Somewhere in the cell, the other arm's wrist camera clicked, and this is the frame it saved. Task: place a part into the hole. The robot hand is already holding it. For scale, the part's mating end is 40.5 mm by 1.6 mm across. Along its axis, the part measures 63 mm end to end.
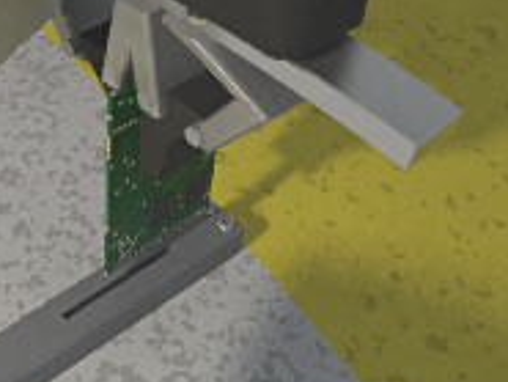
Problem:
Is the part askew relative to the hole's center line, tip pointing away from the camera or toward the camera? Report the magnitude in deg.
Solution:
Toward, 3 degrees
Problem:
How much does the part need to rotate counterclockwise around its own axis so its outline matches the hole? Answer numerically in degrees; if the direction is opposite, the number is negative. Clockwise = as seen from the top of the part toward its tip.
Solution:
-2
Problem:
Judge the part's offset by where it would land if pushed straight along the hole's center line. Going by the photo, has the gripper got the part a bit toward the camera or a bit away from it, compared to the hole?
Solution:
A bit away from the camera, 11.3 mm.
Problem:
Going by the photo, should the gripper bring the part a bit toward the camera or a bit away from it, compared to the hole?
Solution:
A bit toward the camera, 11.3 mm.
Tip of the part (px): [158, 241]
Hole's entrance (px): [119, 280]
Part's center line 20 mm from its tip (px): [162, 192]
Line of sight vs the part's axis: 42 degrees
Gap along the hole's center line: 5.8 mm
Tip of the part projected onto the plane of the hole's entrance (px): [157, 253]
